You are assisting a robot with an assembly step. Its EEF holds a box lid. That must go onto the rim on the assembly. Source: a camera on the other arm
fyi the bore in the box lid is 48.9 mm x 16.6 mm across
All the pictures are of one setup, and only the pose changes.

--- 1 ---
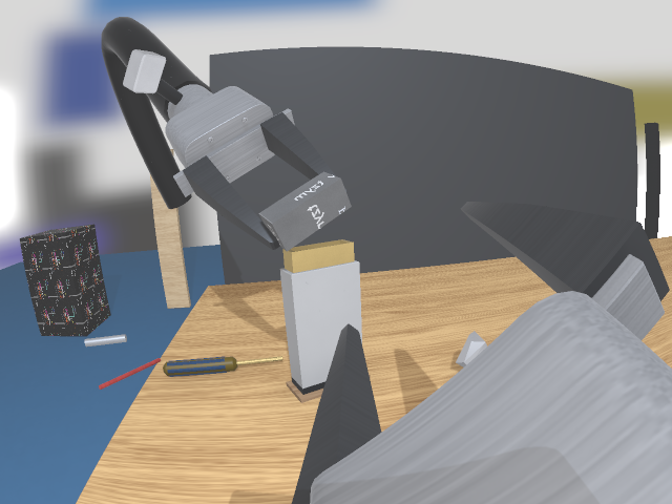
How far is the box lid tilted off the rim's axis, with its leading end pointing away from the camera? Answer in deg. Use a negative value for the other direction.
25.9
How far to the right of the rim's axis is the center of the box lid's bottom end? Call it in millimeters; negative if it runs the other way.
-3.4
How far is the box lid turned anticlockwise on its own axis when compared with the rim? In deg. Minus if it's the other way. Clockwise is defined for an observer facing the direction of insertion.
0.0
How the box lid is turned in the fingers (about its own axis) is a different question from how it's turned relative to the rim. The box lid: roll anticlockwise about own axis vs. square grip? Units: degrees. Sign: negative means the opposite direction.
0.0
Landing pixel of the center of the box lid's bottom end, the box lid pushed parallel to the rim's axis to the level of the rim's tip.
(313, 247)
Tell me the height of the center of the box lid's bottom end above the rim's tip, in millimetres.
16.4

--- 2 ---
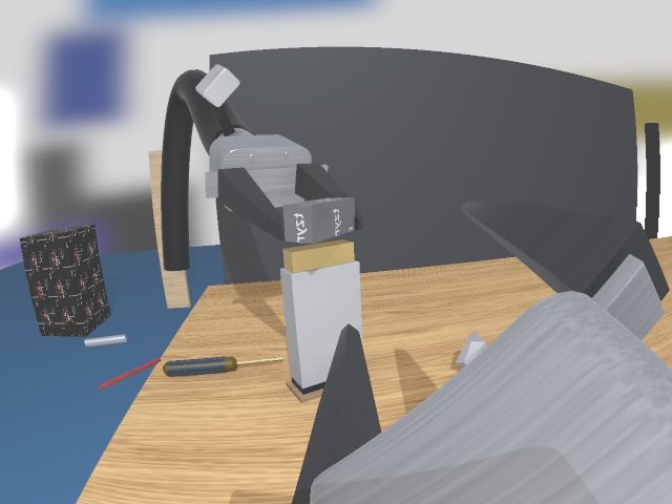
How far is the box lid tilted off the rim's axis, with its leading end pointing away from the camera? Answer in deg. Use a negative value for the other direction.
0.5
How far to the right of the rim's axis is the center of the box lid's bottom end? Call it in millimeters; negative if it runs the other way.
3.1
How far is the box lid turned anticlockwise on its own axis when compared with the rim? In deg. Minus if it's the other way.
29.8
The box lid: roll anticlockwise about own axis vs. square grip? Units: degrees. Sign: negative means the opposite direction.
29.8
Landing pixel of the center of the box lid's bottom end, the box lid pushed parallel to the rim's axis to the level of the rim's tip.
(323, 247)
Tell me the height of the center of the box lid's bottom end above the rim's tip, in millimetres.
8.5

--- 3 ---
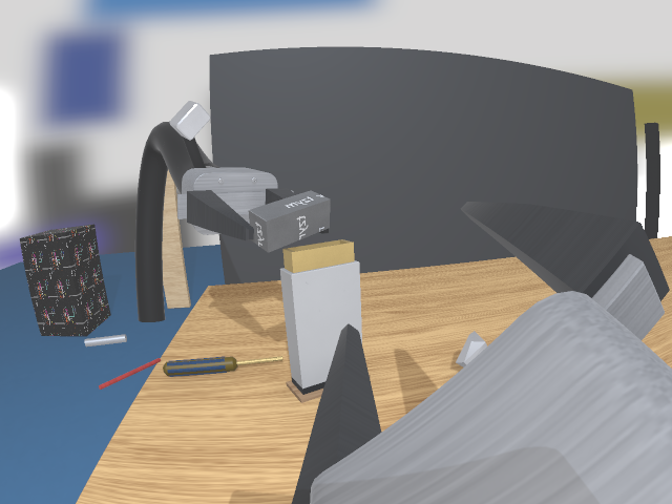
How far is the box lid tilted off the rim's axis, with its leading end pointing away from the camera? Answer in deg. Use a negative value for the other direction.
20.1
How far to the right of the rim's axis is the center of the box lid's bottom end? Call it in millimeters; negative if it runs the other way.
-18.7
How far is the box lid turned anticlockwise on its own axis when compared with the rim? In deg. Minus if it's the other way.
13.5
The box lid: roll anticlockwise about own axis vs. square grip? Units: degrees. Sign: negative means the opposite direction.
11.2
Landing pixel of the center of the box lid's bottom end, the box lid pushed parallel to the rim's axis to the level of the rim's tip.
(292, 246)
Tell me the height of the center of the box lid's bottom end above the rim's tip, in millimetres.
8.6

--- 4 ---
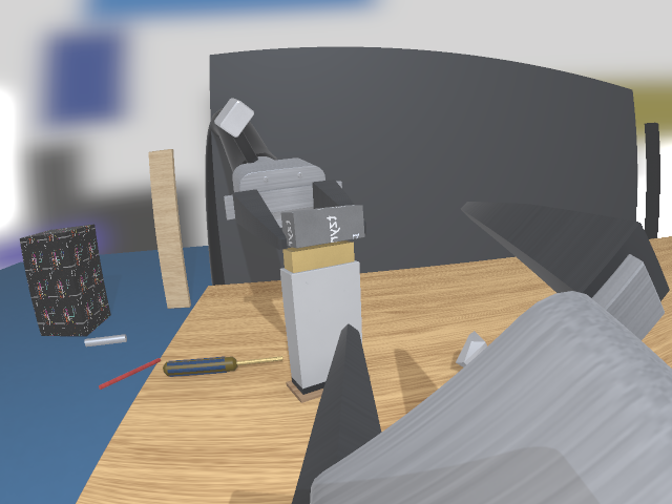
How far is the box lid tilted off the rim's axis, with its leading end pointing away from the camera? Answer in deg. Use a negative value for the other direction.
-2.3
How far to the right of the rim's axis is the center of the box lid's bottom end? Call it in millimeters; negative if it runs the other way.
4.5
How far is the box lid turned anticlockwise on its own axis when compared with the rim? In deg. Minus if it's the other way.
0.9
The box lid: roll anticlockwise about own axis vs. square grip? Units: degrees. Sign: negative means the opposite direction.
9.8
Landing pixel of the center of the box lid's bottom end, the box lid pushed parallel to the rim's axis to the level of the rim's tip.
(325, 244)
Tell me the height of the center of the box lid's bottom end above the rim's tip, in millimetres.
2.2

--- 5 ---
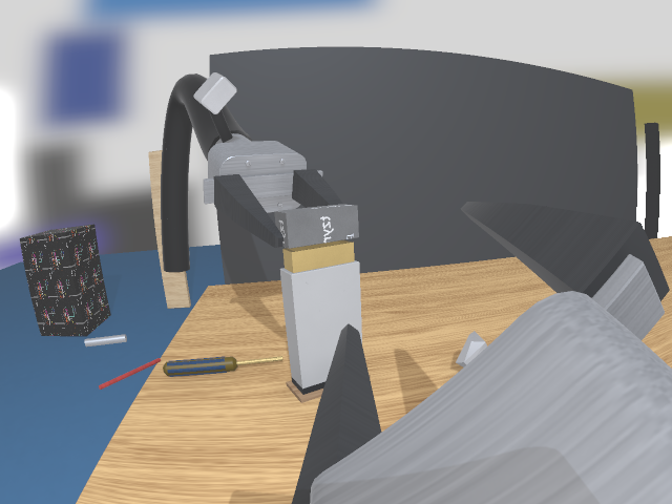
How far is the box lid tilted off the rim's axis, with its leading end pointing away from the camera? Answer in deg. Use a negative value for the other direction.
0.0
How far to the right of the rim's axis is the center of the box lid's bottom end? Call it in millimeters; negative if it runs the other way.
0.0
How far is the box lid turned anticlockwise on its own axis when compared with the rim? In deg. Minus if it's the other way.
0.0
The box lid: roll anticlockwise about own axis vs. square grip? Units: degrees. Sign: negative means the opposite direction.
0.0
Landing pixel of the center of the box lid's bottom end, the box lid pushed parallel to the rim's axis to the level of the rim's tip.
(318, 245)
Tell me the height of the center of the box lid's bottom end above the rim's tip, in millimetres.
3.2
